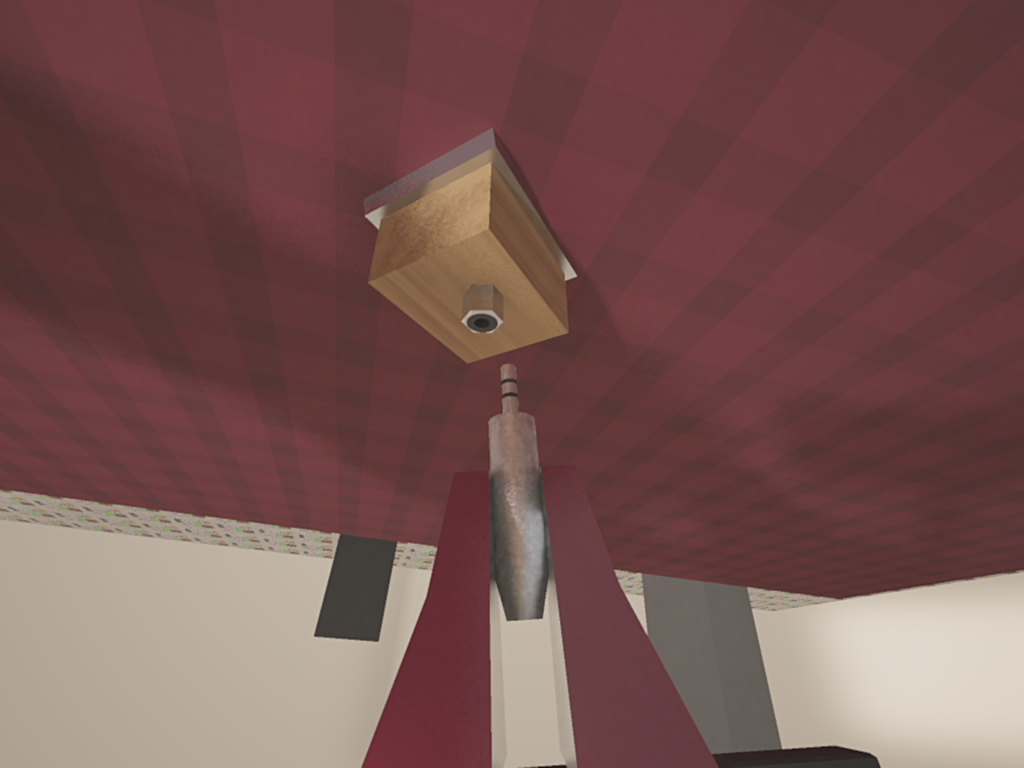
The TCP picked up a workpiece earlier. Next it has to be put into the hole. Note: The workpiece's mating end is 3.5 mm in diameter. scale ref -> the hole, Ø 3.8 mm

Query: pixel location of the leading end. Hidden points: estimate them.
(508,365)
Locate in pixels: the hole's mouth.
(482,323)
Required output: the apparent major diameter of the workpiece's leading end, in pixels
10 px
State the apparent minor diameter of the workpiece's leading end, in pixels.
5 px
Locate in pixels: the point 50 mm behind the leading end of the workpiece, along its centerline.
(523,604)
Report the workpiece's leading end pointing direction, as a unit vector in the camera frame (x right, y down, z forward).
[-0.06, -0.89, 0.46]
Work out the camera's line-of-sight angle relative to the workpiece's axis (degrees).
60°
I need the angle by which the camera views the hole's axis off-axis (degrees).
54°
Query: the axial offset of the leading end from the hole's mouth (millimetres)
8 mm
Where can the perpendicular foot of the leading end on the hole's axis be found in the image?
(480,352)
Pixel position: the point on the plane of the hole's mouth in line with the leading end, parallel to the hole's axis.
(508,337)
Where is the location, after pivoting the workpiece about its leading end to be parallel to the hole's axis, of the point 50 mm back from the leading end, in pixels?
(505,604)
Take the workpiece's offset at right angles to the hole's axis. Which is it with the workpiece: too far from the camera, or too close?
Too far from the camera, 5 mm.
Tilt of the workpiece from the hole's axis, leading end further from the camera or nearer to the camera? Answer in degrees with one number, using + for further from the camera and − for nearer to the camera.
-1
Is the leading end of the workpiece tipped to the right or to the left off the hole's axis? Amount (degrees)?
left, 4°
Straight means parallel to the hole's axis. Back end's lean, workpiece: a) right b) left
a
